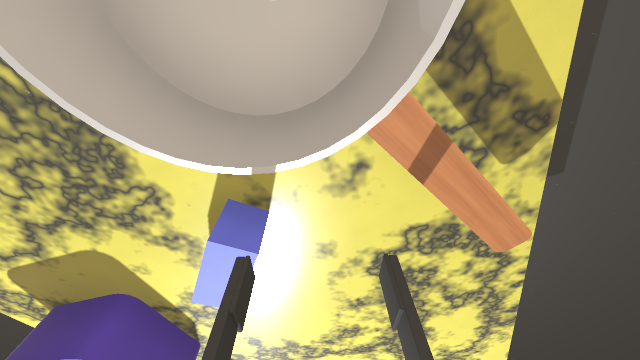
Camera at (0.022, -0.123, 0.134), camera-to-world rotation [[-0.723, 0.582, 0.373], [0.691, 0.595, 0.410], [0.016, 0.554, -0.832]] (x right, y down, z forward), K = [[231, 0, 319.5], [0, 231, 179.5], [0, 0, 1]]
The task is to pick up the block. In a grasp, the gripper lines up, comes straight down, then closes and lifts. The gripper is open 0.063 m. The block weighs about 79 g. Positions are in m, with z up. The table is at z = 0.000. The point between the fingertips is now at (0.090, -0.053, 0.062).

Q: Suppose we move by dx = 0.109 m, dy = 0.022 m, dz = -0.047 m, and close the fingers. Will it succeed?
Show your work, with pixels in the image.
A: Open fingertips: (209, 286) and (281, 285)
Their height above the table: 0.016 m
Way in: clear.
The fingers overlap it by 0.024 m from their tips.
They only catch its edge, so the first finger pushes it aside.
Answer: No.

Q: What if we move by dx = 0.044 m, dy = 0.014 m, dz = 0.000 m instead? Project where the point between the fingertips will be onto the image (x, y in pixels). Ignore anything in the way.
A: (280, 309)

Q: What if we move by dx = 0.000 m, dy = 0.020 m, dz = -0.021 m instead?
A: (339, 250)

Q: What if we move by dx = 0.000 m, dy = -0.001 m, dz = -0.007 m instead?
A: (316, 253)

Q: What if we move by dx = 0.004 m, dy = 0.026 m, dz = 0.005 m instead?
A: (347, 299)
